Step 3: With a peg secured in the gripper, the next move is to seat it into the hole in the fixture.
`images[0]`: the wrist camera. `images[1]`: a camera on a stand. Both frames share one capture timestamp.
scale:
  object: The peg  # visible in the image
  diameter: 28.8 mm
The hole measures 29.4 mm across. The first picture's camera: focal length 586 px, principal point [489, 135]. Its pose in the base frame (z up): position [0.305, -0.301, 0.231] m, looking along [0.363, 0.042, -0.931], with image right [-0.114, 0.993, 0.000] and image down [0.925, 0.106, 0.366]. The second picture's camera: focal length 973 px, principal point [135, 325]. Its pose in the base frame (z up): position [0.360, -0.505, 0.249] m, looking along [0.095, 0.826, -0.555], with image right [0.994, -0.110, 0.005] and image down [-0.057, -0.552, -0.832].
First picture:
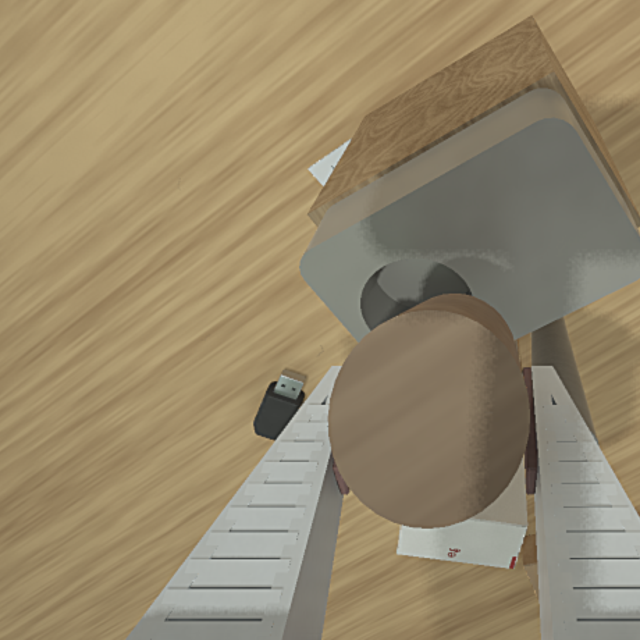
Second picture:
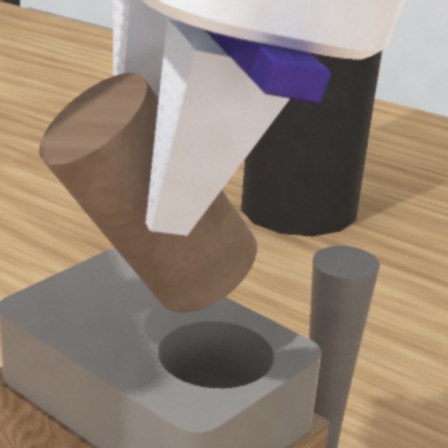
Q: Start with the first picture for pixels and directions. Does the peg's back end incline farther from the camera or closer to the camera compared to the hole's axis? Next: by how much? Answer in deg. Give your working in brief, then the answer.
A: If it were straight, the peg would be seen about 42° from end-on
It's seen about 9° from end-on
Its back end leans 42 - 9 = 33° closer to the camera, so its tip points farther from the camera
So: 33 degrees closer
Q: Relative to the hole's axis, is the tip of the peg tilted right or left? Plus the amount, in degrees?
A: 5 degrees right
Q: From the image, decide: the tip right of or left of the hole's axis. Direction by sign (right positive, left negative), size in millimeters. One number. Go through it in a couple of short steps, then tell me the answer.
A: Tip at [453, 358], hole at [417, 307]
Gap along the axis ≈ 19.0 mm
Pushed straight in, it lands at [457, 305]
Its miss has a component of 40.1 px right
Scale that way ≈ 3.89 px/mm
Offset = 40.1 / 3.89 = 10.3 mm
So: +10.3
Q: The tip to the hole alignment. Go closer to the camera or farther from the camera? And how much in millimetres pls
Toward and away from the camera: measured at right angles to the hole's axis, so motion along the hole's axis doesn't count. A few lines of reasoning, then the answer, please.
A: The first picture: tip at [453, 358], hole at [417, 307]
The second picture: tip at [206, 268], hole at [215, 353]
Let g be the gap along the axis, d the offset away from the first picture's camera, and s the offset to the right in the first picture
s ≈ 10.3 mm
In the first picture it looks 9.9 mm out along the axis: 0.62 g + 0.78 d - 0.04 s = 9.9
In the second picture it looks -3.8 mm across the axis (right is positive): 0.98 d - 0.19 s = -3.8
Solving: g = 19.0 mm, d = -1.9 mm
So: 1.9 mm farther
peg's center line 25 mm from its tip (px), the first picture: [444, 380]
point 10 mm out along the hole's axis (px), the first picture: [412, 333]
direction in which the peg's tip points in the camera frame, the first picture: [0.01, 0.22, 0.98]
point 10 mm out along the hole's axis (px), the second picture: [217, 320]
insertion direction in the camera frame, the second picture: [-0.01, 0.83, 0.56]
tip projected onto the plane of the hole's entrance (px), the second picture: [202, 330]
